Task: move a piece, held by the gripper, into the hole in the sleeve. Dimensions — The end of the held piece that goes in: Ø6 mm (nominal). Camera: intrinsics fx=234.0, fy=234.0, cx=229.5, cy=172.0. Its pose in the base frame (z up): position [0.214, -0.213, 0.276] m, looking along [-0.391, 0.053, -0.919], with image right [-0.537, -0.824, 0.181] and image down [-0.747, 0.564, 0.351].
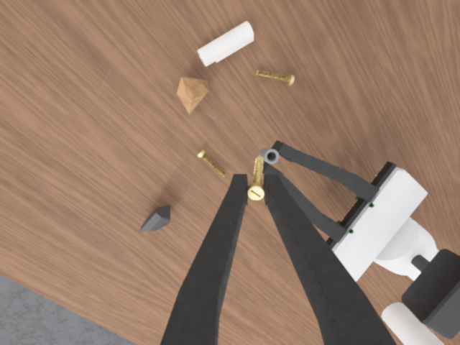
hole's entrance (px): [271, 156]
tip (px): [259, 159]
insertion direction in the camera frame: [0.00, -0.12, 0.99]
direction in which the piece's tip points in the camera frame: [0.16, -0.55, 0.82]
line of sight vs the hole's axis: 11°
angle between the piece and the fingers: 9°
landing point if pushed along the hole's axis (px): [259, 159]
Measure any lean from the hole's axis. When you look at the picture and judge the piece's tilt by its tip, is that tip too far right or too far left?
The tip is too far right.
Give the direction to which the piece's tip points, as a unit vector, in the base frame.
[0.00, -0.40, -0.92]
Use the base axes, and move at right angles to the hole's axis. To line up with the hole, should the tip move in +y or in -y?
-y
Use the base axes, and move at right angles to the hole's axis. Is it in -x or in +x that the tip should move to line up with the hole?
-x
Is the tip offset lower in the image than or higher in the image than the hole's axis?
lower
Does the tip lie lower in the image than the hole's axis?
yes
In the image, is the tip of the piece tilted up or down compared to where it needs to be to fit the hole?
up
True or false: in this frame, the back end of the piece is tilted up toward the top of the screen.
False
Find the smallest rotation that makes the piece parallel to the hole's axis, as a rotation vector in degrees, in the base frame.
[22, 16, -7]
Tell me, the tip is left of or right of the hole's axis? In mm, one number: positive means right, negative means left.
-9.8
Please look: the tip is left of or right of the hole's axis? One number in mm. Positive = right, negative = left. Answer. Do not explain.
-9.8
